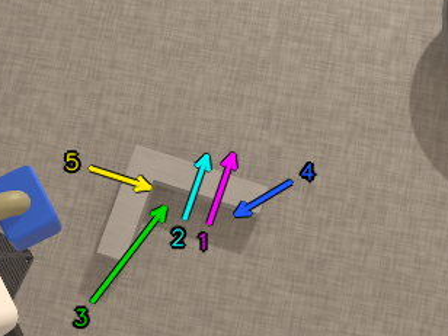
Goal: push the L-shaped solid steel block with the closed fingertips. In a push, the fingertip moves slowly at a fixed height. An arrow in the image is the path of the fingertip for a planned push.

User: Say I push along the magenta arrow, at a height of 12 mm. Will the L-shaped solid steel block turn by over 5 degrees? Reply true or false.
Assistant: true
